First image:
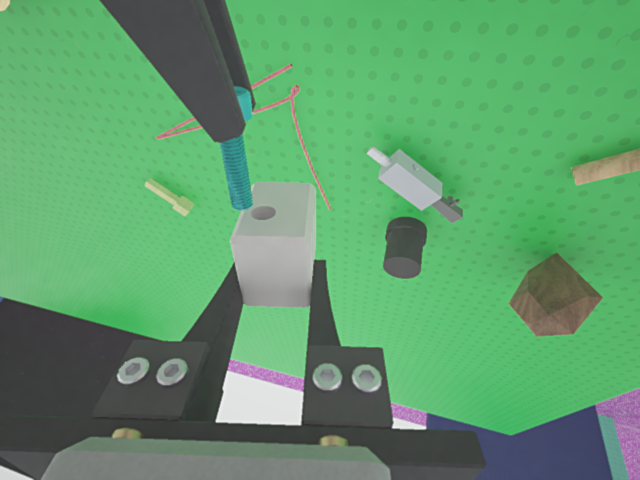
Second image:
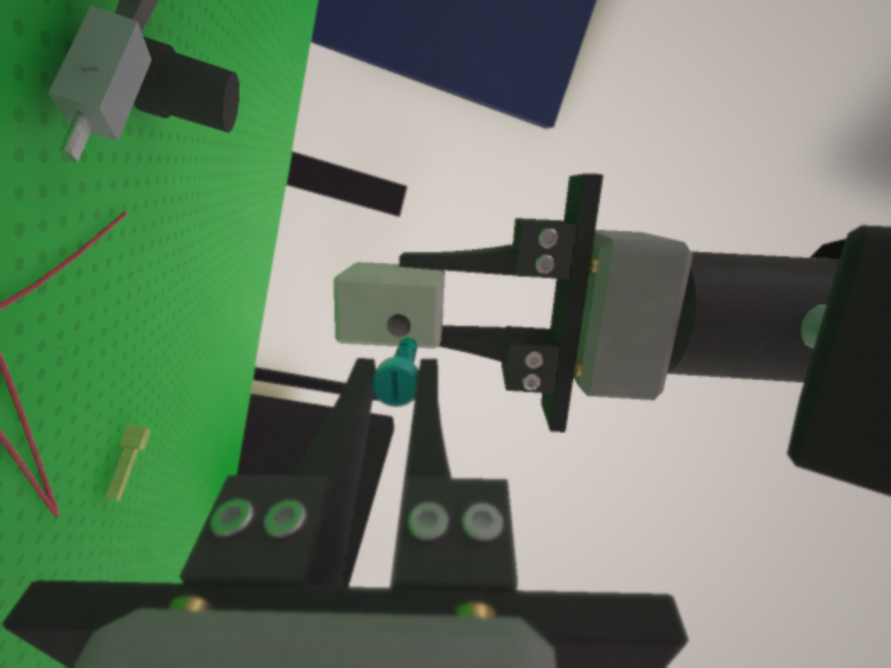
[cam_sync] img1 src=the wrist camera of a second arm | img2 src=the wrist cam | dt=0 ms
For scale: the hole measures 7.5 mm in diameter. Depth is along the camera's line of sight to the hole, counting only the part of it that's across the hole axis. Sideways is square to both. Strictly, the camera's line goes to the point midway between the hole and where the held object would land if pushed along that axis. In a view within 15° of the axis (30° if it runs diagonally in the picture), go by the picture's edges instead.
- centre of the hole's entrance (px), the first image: (263, 212)
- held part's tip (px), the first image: (242, 205)
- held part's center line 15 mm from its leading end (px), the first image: (233, 153)
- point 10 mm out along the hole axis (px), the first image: (259, 182)
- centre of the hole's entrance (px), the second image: (398, 325)
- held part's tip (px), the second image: (408, 345)
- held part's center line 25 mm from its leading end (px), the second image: (397, 379)
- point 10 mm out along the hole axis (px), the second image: (394, 335)
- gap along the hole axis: 4.8 mm
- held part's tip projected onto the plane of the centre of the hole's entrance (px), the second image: (410, 340)
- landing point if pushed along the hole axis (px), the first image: (245, 219)

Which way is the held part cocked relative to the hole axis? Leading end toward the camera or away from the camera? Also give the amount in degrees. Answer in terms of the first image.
0 degrees

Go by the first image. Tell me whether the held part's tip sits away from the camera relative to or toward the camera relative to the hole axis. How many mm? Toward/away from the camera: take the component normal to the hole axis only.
toward, 2.2 mm

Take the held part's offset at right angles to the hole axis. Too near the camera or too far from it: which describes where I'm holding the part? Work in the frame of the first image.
Too near the camera.

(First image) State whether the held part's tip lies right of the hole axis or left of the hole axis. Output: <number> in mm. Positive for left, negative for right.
5.4

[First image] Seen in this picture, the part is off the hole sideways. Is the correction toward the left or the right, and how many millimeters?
Toward the right, 5.4 mm
